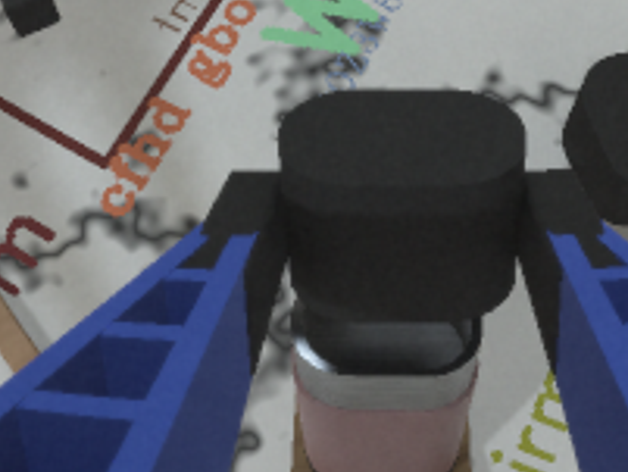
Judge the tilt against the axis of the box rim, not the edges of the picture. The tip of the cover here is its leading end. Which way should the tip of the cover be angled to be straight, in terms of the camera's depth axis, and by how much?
Away from the camera, 18°
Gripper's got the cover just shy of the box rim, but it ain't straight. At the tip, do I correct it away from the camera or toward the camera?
Away
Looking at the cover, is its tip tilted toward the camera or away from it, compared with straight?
toward
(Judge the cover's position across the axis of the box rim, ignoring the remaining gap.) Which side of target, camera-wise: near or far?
Far.
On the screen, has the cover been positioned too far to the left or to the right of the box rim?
It has been positioned too far to the right.
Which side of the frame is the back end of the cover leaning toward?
Left
